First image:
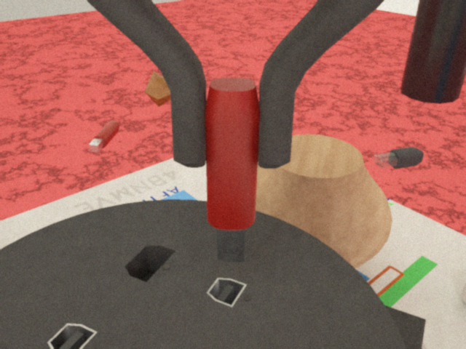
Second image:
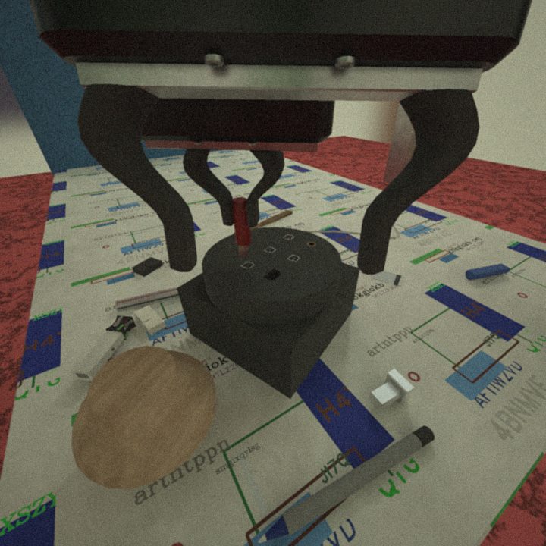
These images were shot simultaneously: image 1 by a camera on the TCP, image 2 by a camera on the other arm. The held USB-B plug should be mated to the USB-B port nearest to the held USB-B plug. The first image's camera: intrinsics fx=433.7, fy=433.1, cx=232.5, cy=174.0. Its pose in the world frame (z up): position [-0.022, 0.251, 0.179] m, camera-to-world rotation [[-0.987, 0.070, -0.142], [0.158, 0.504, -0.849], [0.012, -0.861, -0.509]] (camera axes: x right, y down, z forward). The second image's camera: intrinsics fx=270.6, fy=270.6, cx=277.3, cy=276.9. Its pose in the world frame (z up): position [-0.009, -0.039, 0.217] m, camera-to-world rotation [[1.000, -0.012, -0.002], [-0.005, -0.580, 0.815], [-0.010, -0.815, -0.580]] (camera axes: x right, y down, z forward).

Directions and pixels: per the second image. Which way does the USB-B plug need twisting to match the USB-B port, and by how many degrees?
Clockwise, 26°

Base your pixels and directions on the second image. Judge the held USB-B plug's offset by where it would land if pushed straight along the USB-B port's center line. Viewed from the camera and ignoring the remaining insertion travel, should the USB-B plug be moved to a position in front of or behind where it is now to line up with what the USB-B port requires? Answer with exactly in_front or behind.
behind

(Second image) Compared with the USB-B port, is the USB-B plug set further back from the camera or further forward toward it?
Further forward

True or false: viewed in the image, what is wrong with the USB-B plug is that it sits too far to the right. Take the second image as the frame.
False

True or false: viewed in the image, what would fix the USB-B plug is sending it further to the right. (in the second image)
True

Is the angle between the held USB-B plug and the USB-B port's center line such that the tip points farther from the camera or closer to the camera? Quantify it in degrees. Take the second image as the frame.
0°
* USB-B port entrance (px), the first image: [225, 290]
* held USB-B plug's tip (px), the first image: [230, 252]
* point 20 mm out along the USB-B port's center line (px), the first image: [226, 235]
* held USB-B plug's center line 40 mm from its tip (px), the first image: [232, 120]
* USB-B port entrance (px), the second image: [248, 265]
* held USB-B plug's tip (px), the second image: [245, 255]
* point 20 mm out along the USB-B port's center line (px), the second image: [246, 245]
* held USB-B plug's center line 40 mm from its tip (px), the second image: [240, 210]
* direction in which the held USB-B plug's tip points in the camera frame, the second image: [0.01, 0.81, 0.58]
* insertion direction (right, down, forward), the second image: [0.01, 0.81, 0.58]
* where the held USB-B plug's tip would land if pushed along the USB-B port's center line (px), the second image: [246, 266]
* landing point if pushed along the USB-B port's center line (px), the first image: [230, 283]
